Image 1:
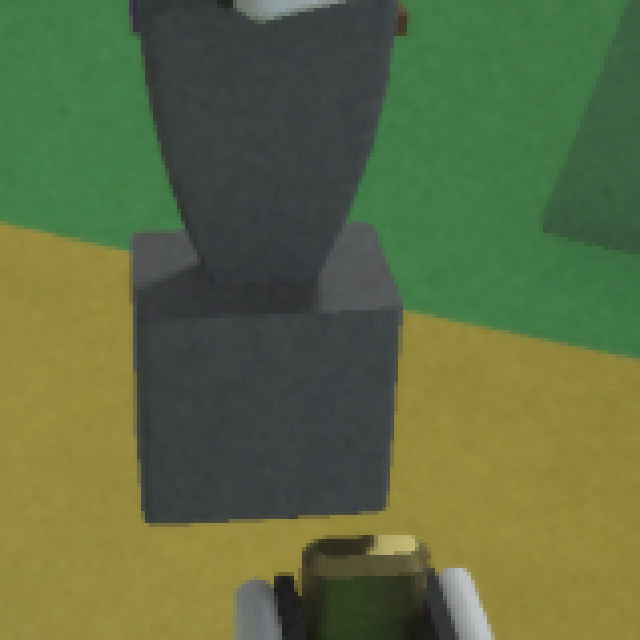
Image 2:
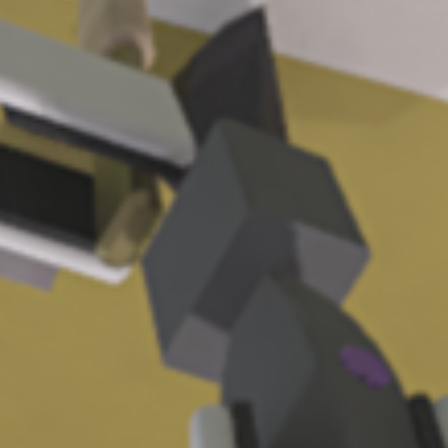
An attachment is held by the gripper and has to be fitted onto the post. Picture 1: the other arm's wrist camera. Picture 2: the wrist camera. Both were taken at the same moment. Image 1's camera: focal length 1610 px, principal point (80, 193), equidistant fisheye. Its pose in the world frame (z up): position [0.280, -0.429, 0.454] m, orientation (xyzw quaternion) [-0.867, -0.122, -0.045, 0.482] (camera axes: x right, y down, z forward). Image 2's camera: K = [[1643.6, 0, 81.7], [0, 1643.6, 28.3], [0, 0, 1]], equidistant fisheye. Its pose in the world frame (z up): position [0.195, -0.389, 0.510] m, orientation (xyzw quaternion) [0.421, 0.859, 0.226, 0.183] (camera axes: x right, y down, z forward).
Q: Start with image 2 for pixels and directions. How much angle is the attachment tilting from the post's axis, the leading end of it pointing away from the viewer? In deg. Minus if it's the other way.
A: -2
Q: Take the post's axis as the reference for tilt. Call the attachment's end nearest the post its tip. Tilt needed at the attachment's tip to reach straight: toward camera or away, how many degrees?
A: Away, 2°
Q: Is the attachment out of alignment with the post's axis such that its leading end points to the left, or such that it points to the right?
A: Left
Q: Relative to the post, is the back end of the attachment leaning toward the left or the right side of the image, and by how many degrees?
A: Toward the right side, 4 degrees
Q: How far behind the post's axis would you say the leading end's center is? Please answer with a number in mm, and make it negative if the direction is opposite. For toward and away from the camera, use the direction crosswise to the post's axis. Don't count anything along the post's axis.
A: -2
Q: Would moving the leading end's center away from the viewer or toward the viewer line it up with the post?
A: Away
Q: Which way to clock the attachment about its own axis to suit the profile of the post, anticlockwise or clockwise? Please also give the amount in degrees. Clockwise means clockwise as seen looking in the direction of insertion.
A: Clockwise, 2°
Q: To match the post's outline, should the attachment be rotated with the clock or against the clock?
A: with
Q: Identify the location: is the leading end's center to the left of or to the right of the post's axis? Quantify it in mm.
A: Right, 13 mm
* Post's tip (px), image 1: (367, 545)
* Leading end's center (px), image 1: (258, 470)
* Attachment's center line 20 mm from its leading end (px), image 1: (261, 278)
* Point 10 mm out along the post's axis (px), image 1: (375, 458)
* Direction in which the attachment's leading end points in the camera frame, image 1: [0.04, 0.90, 0.44]
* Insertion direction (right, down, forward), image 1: [0.04, 0.86, 0.51]
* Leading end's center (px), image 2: (233, 211)
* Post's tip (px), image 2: (130, 235)
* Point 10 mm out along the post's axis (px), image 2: (134, 278)
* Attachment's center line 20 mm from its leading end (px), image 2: (264, 304)
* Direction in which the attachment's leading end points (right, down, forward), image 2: [-0.09, -0.40, 0.91]
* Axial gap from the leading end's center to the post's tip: 1 mm
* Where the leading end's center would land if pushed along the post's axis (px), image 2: (232, 206)
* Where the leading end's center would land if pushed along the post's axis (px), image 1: (257, 482)
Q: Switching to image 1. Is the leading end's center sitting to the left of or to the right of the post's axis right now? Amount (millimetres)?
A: Left, 10 mm
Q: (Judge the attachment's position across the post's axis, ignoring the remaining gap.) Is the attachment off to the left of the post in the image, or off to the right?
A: It's off to the left.
